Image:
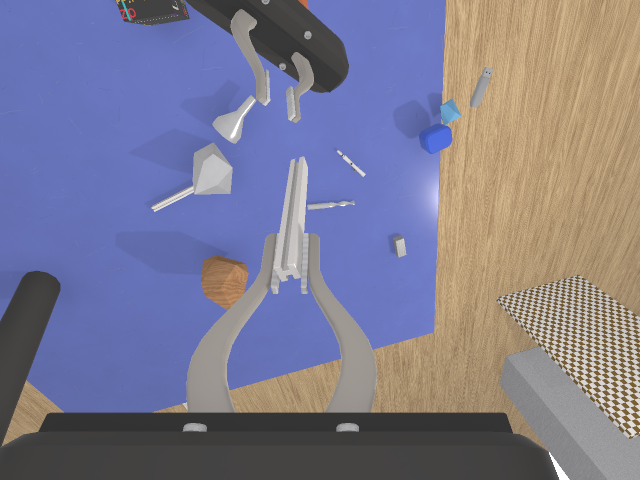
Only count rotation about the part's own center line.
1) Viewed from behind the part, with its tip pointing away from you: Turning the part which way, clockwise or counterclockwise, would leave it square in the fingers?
Clockwise
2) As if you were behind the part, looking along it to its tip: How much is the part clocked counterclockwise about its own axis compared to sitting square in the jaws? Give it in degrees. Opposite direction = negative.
+17
